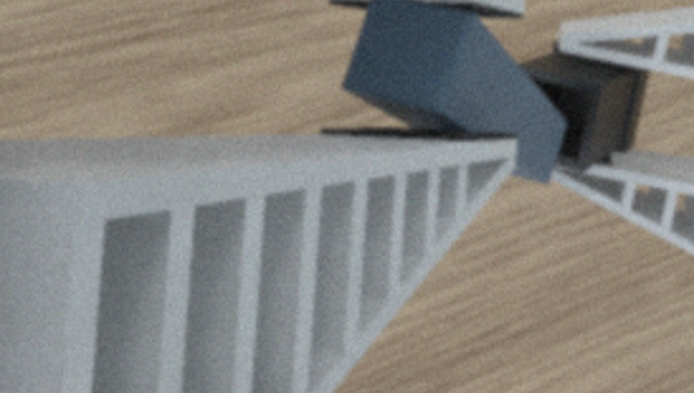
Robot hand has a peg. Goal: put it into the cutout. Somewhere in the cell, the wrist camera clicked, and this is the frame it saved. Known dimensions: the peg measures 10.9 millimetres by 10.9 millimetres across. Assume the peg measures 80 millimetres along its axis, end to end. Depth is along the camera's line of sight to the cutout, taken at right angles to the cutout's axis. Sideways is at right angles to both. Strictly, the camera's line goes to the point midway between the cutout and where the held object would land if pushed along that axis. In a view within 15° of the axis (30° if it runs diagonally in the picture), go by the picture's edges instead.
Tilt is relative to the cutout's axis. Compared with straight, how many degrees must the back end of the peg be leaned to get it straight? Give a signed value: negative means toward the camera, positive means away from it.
+16°
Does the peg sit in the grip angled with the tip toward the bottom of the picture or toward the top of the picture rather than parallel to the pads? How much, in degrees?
Down, 9 deg
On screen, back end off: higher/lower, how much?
Higher, 11°
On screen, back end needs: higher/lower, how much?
Lower, 11°
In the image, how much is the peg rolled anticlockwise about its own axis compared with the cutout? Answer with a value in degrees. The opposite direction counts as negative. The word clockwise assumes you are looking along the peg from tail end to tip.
0
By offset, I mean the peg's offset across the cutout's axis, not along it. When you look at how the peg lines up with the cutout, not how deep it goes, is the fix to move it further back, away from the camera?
No
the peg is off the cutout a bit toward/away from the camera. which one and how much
away, 2 mm
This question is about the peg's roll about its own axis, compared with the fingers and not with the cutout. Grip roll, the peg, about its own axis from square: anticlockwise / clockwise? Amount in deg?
Clockwise, 12 deg
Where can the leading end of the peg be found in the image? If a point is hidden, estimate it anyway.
(527, 146)
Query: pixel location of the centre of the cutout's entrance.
(549, 119)
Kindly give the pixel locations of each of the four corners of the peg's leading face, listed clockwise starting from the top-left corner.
(507, 112), (562, 125), (546, 180), (491, 167)
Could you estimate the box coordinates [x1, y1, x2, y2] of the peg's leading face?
[491, 112, 562, 180]
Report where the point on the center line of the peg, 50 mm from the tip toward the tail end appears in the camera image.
(467, 97)
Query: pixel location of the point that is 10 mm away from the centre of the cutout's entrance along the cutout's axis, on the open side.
(533, 127)
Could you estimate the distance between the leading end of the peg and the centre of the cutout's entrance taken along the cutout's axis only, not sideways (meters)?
0.012 m
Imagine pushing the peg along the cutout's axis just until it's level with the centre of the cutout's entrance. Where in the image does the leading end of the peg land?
(547, 134)
